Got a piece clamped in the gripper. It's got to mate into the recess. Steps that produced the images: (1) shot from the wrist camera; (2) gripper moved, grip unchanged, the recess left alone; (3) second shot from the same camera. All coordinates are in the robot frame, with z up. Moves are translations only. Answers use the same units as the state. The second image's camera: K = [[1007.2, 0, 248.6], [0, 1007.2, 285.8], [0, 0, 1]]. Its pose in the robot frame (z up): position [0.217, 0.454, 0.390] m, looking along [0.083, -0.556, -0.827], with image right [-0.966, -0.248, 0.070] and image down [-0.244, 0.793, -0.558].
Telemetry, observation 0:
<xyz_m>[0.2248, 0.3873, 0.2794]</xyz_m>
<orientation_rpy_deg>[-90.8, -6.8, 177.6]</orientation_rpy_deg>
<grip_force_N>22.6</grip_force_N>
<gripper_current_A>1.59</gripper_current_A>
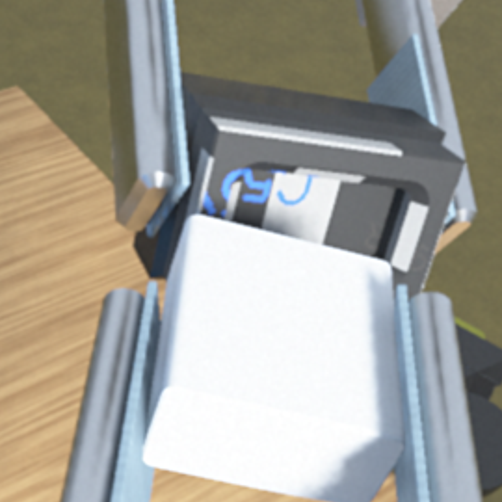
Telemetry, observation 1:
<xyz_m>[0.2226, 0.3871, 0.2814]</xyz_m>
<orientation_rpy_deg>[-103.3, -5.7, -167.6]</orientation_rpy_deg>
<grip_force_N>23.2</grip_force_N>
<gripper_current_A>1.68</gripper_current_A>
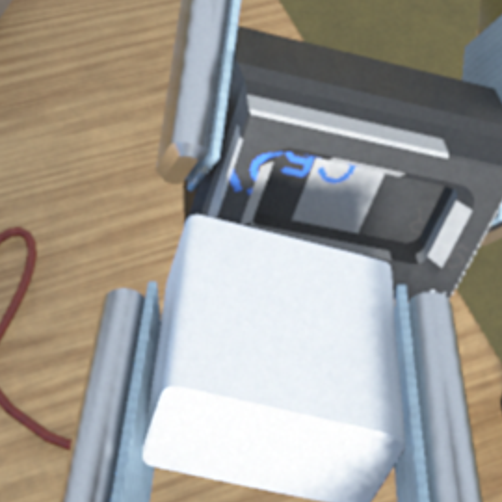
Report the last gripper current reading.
1.68 A
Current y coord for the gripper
0.3871
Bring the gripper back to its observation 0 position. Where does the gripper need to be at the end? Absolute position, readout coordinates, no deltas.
[0.2248, 0.3873, 0.2794]
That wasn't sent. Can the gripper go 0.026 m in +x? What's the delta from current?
[0.0260, 0.0000, 0.0000]
